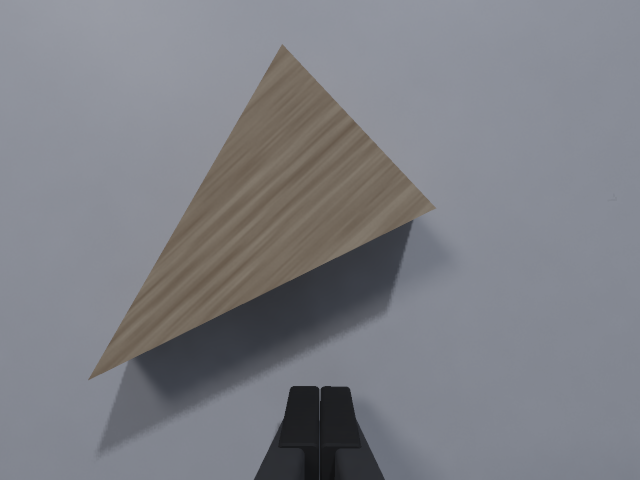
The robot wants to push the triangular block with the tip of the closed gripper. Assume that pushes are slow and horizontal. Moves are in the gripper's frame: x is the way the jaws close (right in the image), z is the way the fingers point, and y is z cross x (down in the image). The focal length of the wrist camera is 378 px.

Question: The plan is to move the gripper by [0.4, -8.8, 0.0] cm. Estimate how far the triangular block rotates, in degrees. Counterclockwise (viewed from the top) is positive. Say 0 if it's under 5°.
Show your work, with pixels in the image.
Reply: The push goes from [319, 422] to [331, 171].
In the image, it goes mostly up.
The center of mass is at [273, 213].
The push's line passes right of the center of mass.
Pushing up, right of the center of mass, turns it counterclockwise.
Answer: 31

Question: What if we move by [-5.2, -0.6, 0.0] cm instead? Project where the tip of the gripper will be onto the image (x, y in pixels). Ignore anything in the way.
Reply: [172, 404]

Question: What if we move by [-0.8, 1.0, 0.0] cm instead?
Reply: [297, 451]

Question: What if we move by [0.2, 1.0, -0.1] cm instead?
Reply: [326, 451]

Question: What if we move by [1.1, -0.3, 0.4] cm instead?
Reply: [349, 410]
